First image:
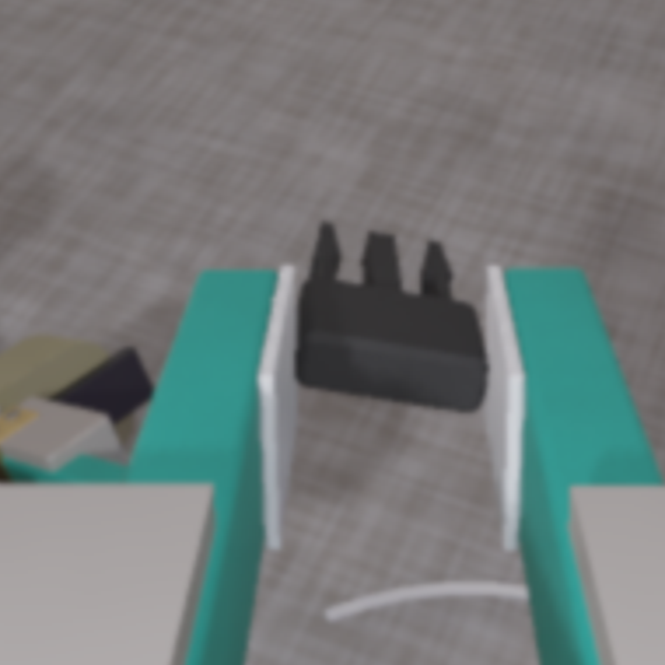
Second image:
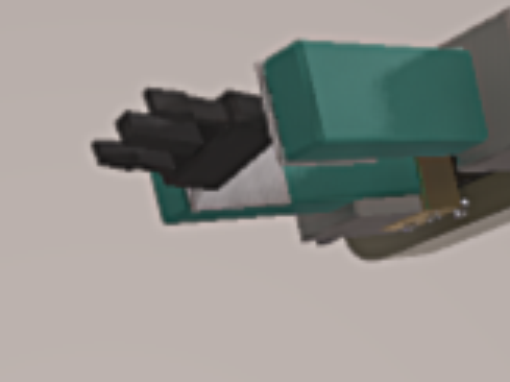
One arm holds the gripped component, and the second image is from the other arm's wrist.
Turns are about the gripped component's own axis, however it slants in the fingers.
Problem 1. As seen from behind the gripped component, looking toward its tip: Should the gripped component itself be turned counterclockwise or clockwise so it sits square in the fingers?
Counterclockwise

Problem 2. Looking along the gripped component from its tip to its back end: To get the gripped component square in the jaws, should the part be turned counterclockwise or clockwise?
Clockwise
